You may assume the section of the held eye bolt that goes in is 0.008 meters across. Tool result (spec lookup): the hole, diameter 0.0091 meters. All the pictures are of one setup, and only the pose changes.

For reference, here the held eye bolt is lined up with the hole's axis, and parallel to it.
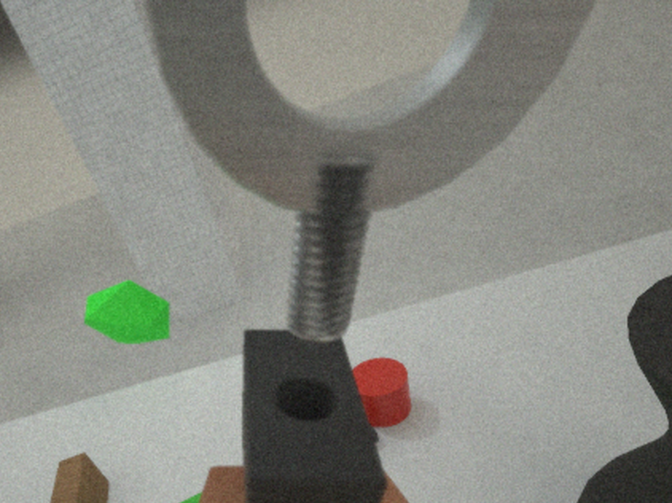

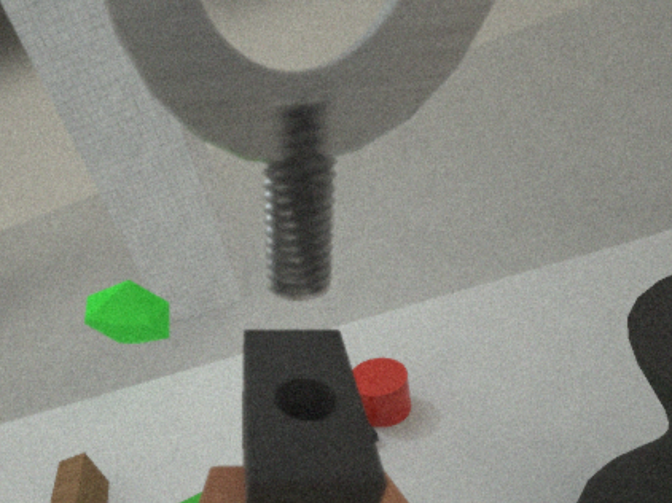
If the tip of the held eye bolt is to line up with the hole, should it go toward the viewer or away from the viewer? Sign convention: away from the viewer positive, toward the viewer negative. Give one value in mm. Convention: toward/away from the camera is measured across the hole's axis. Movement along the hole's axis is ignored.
-2

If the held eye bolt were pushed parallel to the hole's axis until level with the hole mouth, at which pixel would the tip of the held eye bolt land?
(288, 386)

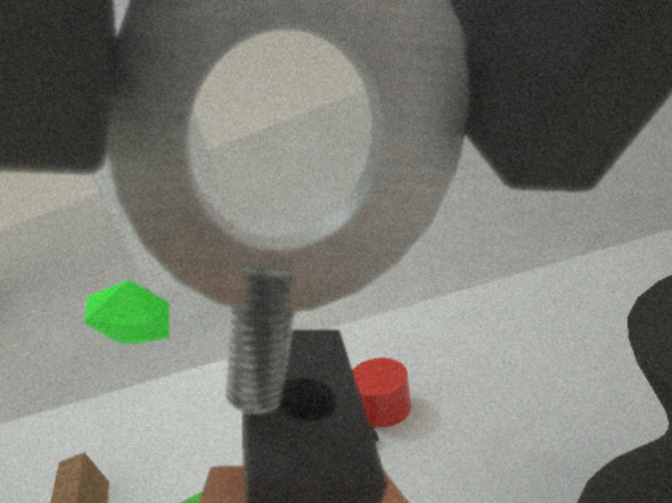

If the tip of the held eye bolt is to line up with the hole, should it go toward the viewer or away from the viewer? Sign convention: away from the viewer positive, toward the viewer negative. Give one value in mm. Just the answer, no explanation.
2

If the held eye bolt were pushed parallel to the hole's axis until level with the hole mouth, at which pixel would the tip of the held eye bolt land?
(252, 401)

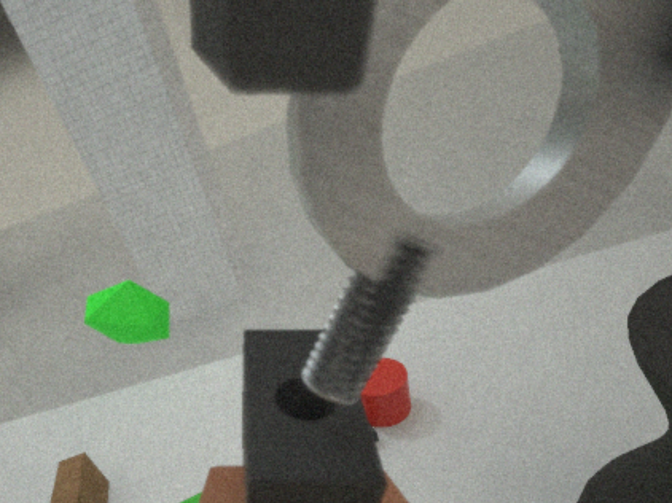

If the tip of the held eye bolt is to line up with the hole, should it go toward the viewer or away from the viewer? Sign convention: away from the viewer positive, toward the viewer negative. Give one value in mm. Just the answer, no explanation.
4

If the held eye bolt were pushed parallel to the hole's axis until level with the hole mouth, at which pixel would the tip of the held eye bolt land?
(322, 419)

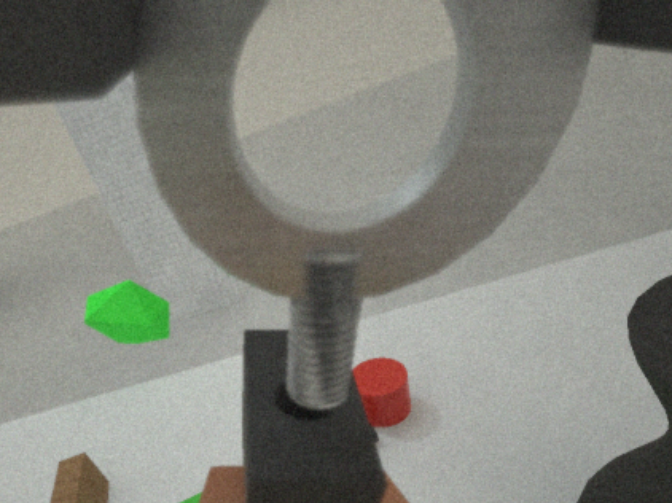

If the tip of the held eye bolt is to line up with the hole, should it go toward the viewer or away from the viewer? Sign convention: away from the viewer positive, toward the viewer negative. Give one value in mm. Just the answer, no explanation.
3

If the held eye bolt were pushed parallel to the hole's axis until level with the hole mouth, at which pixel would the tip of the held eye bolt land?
(312, 416)

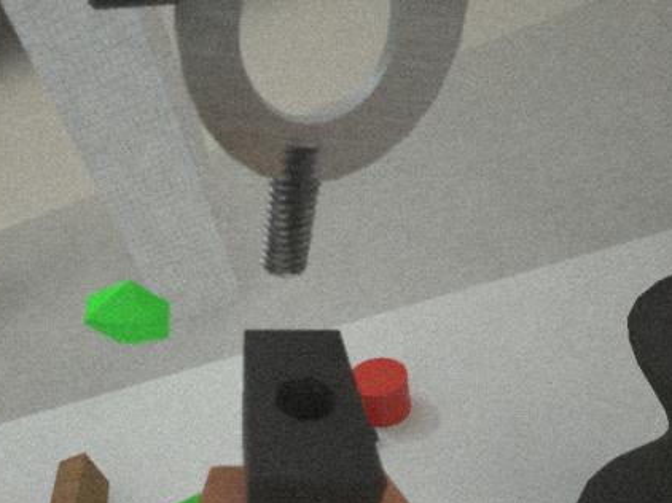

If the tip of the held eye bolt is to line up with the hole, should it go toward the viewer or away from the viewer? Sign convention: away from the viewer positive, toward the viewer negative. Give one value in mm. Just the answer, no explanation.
-22

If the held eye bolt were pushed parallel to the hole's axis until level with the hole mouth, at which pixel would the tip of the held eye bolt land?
(279, 311)
